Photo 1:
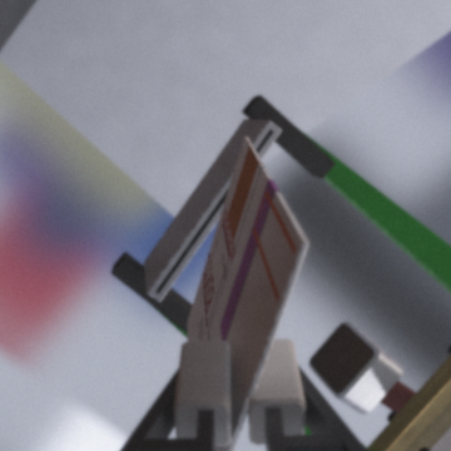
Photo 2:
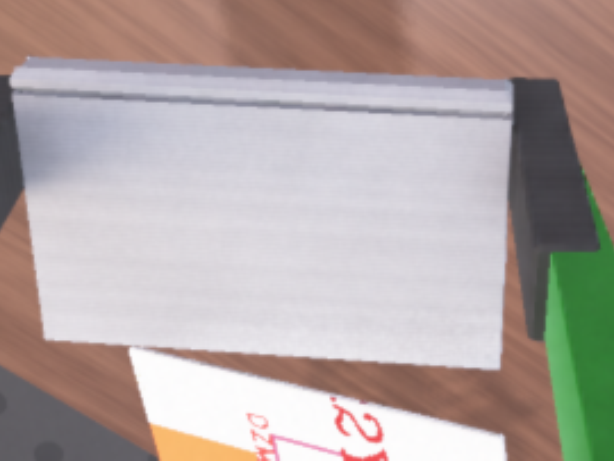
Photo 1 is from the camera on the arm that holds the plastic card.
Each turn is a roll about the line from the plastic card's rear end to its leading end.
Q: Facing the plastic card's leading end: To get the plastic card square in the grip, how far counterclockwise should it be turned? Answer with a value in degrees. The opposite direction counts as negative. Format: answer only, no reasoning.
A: -19

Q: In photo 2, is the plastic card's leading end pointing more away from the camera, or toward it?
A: Toward
